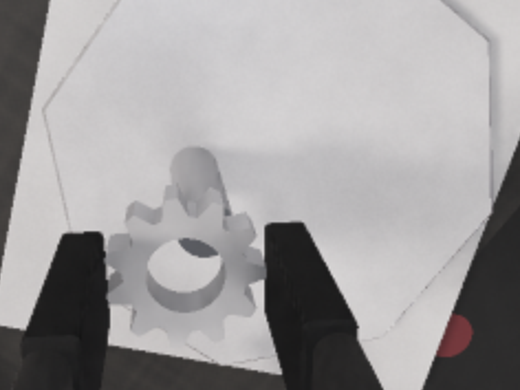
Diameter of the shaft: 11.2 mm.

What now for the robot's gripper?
Move the grasped gear 4.7 mm right and 2.8 mm towards the camera. Then push it straight on.

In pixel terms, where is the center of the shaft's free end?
[205, 230]

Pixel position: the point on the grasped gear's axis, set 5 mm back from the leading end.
[185, 268]

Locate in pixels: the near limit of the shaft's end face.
[201, 202]

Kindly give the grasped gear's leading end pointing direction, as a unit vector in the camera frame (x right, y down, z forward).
[-0.08, -0.31, 0.95]

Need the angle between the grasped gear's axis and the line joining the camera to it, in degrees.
22

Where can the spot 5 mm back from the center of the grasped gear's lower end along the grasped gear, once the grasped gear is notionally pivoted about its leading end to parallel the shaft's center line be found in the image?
[185, 268]

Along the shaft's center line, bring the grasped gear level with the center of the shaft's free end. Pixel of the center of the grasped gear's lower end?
[183, 247]
